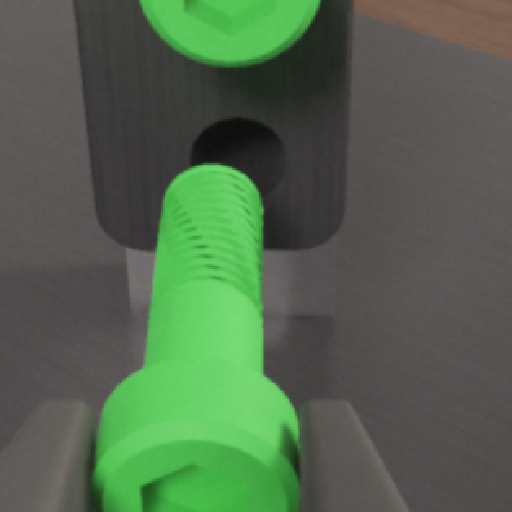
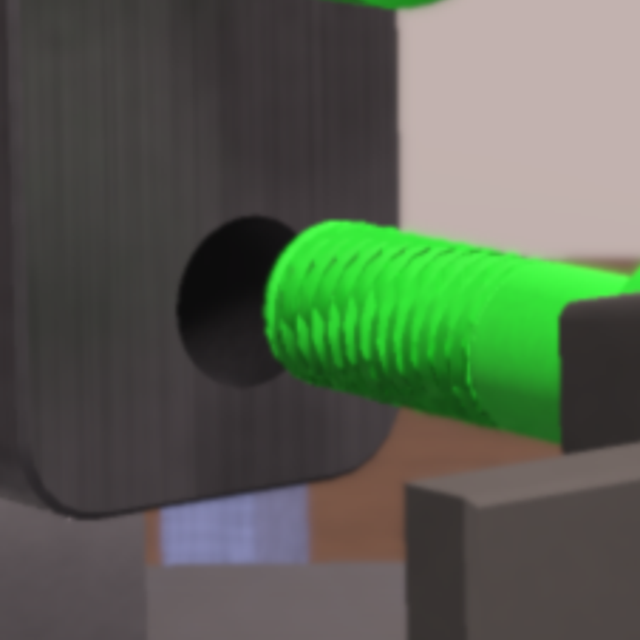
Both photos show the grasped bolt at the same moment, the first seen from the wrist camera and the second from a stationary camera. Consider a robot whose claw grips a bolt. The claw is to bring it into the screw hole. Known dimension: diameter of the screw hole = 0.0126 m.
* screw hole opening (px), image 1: (238,161)
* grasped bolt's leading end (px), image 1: (212,206)
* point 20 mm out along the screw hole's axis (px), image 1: (236,247)
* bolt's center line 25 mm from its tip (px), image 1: (205,333)
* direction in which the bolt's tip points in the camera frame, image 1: [-0.01, -0.62, 0.78]
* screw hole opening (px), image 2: (248,301)
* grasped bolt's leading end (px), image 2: (330,303)
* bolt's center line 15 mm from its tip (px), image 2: (459,331)
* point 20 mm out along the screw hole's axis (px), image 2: (411,338)
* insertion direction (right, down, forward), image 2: [-0.65, -0.09, 0.75]
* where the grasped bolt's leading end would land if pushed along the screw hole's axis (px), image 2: (215,277)
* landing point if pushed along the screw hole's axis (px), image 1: (216,147)
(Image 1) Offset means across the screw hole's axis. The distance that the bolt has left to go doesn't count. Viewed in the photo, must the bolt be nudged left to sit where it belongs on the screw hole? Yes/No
No
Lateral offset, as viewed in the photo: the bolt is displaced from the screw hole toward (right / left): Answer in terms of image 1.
Left
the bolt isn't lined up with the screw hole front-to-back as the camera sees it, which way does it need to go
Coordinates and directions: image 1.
back, away from the camera
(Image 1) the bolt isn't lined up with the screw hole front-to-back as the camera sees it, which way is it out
forward, toward the camera
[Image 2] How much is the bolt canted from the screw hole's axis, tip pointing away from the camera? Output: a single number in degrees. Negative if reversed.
0
